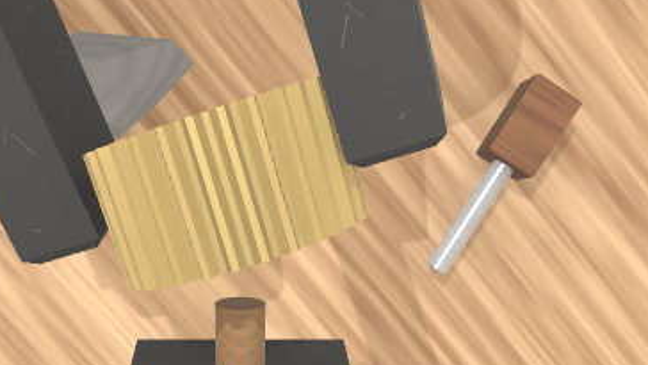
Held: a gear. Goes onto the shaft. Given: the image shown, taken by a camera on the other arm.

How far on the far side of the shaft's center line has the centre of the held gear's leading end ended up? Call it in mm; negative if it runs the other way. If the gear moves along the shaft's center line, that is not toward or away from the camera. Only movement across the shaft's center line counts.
-1
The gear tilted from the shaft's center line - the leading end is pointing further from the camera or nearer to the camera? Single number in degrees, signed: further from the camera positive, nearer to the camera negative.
-4.6
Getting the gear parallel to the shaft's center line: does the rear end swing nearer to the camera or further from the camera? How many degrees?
Nearer, 4.6 degrees
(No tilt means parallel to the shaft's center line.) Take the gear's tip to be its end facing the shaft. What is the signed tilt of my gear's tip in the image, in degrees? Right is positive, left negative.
17.3°
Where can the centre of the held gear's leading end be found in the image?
(248, 249)
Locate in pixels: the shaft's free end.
(240, 303)
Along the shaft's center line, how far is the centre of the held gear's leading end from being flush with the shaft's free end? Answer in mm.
8 mm
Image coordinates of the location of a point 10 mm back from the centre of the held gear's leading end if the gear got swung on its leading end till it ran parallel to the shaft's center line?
(248, 170)
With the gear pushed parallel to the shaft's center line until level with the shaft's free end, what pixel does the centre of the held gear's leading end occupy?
(247, 305)
